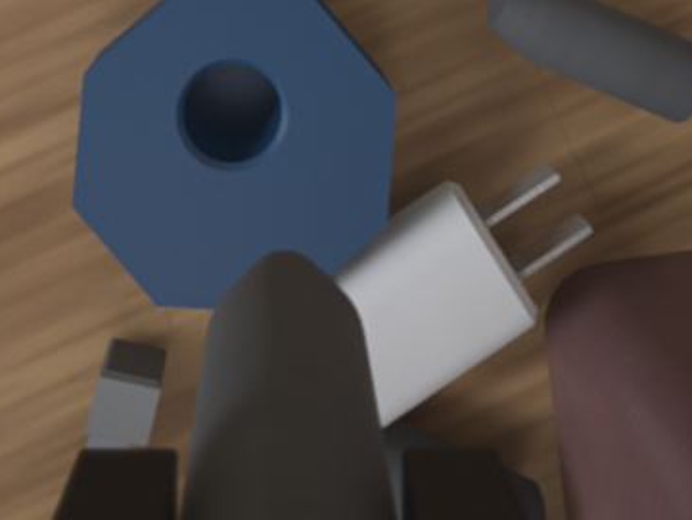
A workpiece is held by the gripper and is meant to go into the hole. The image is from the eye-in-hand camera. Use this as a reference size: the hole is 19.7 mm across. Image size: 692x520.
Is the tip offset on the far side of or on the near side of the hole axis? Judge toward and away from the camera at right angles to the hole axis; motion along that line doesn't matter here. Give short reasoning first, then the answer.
Tip at (284, 292), hole at (232, 114)
Gap along the axis ≈ 61.3 mm
Pushed straight in, it lands at (272, 123)
Its miss has a component of 9.3 px to the far side
Scale that way ≈ 5.14 px/mm
Offset = 9.3 / 5.14 = 1.8 mm
=> Far side

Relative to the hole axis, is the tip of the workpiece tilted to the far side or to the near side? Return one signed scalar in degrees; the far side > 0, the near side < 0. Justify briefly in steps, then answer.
If it were straight, the workpiece would be seen about 28° from end-on
It's seen about 29° from end-on
Its rear end leans 29 - 28 = 1° to the far side, so its tip points to the near side
=> -1

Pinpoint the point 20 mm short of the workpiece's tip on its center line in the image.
(286, 407)

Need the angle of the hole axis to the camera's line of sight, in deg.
18

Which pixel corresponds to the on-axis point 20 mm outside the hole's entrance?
(229, 152)

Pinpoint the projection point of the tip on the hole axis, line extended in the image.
(219, 278)
